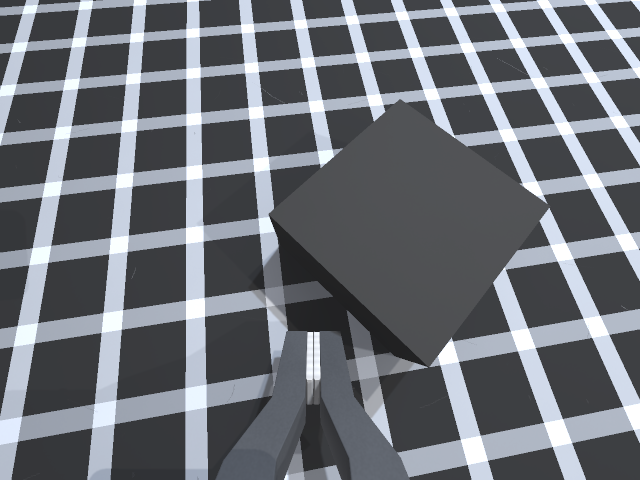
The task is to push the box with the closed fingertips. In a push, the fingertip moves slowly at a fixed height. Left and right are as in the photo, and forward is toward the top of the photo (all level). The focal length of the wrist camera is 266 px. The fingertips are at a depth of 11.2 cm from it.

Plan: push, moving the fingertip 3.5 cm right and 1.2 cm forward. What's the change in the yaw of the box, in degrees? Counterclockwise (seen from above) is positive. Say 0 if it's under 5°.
20
